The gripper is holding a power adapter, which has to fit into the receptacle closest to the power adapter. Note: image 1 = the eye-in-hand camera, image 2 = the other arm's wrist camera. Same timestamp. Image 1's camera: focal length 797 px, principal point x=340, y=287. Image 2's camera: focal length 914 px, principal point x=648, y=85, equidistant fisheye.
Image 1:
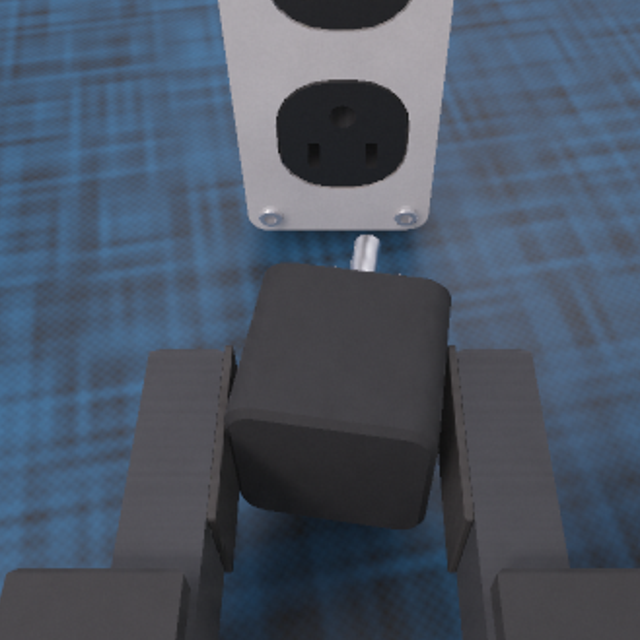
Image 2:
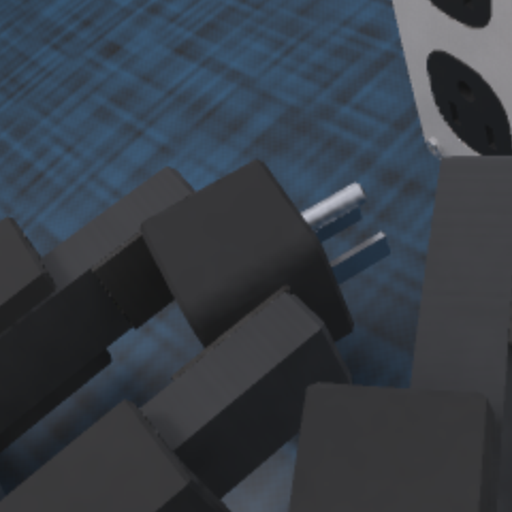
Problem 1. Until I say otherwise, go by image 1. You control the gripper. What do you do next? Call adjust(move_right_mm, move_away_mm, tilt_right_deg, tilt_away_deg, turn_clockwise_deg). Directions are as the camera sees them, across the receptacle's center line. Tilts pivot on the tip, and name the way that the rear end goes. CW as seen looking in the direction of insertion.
adjust(-4.7, -0.7, 9, 1, 0)
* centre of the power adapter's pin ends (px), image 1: x=367, y=262
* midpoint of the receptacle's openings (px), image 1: x=342, y=138
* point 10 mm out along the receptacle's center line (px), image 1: x=342, y=170
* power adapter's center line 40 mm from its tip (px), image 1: x=334, y=449
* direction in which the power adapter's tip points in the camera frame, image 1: [0.15, -0.76, 0.63]
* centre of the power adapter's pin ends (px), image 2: x=367, y=209
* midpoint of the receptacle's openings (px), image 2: x=469, y=109
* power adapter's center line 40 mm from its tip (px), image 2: x=208, y=302
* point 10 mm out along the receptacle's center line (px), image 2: x=437, y=133
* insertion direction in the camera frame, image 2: [0.63, -0.53, 0.57]
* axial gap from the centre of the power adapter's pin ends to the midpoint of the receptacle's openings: 34.8 mm
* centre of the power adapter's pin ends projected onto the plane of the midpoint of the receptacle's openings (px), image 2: x=483, y=120
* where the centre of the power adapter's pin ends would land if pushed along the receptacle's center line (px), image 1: x=364, y=140

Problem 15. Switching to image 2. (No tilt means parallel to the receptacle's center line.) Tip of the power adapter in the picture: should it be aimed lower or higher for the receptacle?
higher
